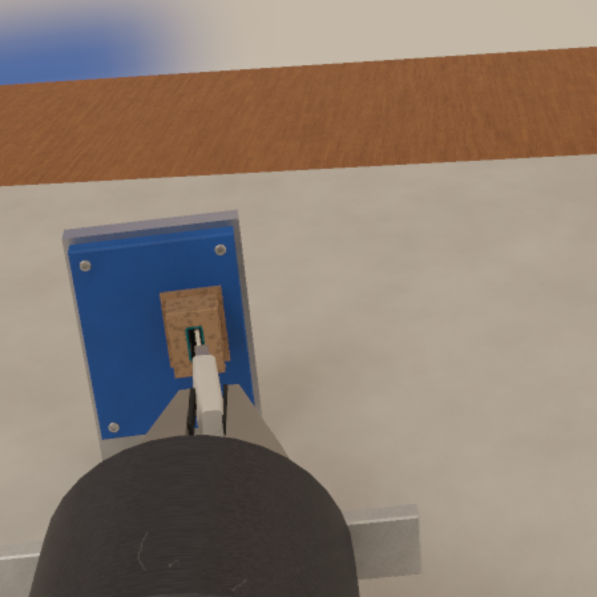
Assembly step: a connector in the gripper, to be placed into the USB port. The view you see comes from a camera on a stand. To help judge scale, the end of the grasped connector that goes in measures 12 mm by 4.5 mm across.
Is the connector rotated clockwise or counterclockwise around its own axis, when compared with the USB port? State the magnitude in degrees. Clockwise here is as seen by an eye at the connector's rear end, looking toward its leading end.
5.7° clockwise
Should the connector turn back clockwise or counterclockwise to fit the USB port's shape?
counterclockwise
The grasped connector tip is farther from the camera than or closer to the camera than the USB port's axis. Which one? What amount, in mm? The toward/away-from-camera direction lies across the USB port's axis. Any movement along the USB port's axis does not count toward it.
1.2 mm farther
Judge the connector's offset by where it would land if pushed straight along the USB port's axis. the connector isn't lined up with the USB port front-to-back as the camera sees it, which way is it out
back, away from the camera
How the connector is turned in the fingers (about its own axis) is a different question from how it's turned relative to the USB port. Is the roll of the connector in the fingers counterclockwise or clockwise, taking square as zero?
clockwise
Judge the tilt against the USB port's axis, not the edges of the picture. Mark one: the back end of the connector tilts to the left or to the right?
right
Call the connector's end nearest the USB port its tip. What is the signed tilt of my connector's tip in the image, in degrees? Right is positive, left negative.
-3.1°
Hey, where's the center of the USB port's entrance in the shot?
[196, 344]
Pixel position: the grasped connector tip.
[201, 360]
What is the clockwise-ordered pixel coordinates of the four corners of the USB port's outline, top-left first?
[187, 329], [200, 327], [204, 358], [191, 360]
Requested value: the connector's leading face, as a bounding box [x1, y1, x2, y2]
[194, 344, 208, 376]
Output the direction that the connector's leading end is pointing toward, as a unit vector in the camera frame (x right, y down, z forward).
[-0.15, -0.38, 0.91]
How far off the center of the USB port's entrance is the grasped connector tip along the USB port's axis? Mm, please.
10.8 mm
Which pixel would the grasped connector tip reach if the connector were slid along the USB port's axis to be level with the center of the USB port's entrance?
[201, 346]
